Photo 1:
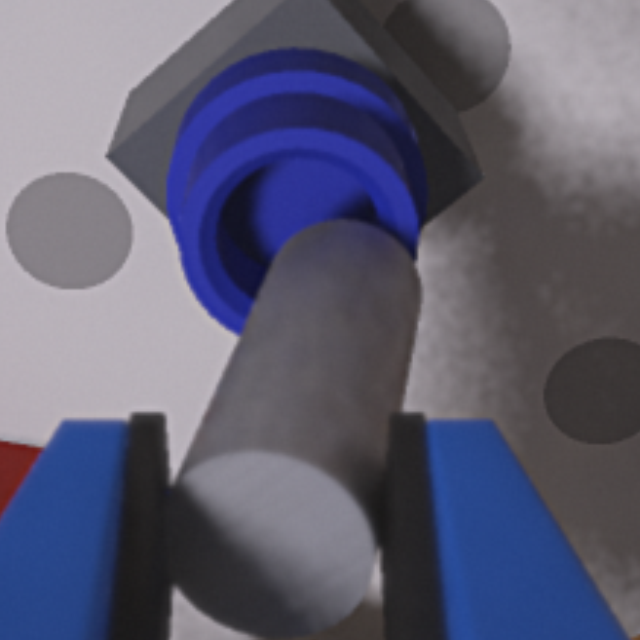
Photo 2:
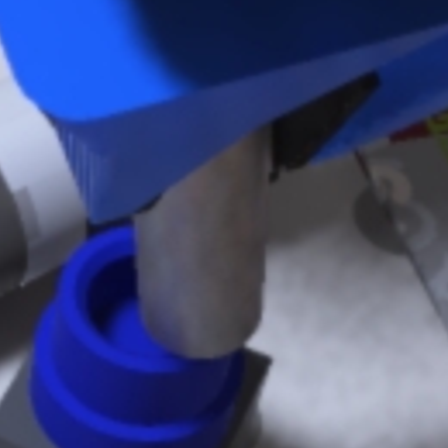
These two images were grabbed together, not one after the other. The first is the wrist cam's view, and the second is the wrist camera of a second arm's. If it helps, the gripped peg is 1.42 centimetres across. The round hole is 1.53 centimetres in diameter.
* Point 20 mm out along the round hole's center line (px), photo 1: (302, 342)
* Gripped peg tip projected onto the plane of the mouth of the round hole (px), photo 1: (343, 285)
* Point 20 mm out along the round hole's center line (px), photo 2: (174, 186)

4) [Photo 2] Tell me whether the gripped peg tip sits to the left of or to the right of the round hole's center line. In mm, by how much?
Right, 5.9 mm

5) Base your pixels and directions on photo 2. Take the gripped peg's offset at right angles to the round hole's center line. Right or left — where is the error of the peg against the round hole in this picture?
Right

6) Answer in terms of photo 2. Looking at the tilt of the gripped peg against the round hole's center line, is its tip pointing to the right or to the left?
Right

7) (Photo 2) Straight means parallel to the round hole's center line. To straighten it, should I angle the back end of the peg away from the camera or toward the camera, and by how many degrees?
Away from the camera, 6 degrees

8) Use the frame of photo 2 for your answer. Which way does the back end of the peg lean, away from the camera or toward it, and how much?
Toward the camera, 6 degrees.
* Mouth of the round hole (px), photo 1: (298, 243)
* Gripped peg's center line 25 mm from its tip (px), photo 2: (199, 178)
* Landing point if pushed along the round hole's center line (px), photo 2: (199, 314)

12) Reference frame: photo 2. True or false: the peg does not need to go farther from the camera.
False

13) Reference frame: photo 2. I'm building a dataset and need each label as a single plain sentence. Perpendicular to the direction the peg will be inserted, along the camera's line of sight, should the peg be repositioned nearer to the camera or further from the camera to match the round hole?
It should be repositioned further from the camera.

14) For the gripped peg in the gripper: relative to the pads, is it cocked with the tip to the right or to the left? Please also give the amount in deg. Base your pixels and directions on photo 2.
Right, 10°
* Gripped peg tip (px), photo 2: (200, 307)
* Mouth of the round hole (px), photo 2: (151, 296)
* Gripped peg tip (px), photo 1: (344, 291)
